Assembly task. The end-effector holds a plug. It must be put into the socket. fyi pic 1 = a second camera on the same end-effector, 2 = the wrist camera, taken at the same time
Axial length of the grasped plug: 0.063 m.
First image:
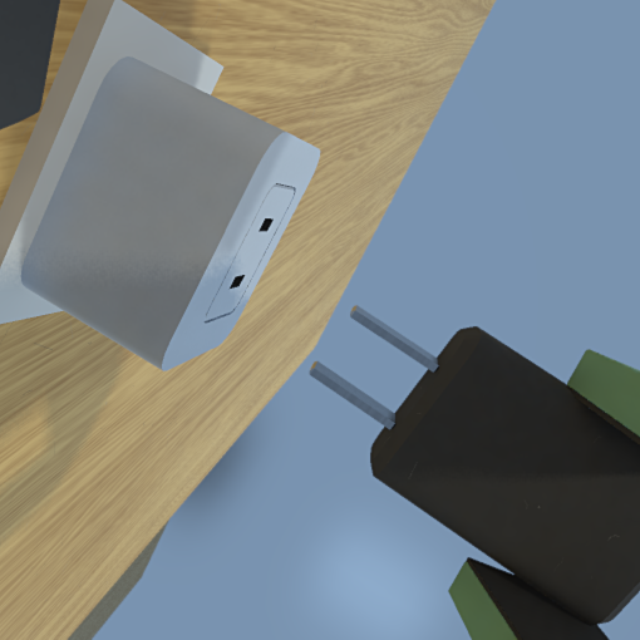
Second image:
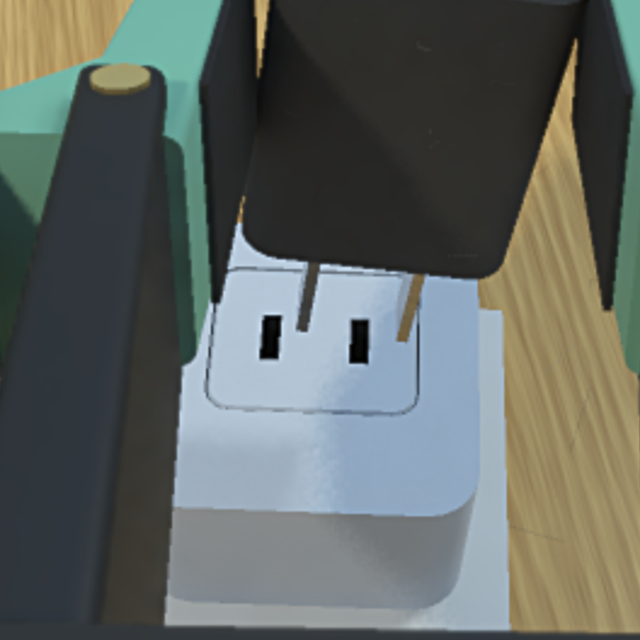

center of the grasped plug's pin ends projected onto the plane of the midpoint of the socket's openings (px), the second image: (347, 406)
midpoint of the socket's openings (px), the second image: (315, 339)
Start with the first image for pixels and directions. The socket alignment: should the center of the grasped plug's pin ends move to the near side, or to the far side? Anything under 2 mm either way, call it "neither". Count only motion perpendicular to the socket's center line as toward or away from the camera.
far side
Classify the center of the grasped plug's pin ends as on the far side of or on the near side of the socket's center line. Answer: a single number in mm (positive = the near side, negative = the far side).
+9.8
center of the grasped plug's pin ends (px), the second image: (352, 319)
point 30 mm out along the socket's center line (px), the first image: (388, 327)
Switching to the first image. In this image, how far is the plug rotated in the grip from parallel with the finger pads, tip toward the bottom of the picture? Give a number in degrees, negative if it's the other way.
-9
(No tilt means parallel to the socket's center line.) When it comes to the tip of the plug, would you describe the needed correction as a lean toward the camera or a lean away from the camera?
Away
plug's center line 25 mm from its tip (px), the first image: (452, 419)
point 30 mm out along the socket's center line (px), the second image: (317, 214)
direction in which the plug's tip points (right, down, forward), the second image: [-0.17, 0.66, 0.73]
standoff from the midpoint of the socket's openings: 22.5 mm
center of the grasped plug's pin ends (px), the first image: (331, 338)
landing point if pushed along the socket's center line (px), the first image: (225, 279)
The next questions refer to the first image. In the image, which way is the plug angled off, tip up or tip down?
Tip up
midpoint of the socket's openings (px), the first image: (251, 253)
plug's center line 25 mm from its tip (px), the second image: (381, 186)
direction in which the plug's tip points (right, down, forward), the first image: [-0.81, -0.56, 0.15]
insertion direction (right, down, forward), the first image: [-0.83, -0.48, 0.27]
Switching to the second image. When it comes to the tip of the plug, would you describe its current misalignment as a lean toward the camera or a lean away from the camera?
Toward
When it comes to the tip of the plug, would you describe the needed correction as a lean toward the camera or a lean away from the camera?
Away
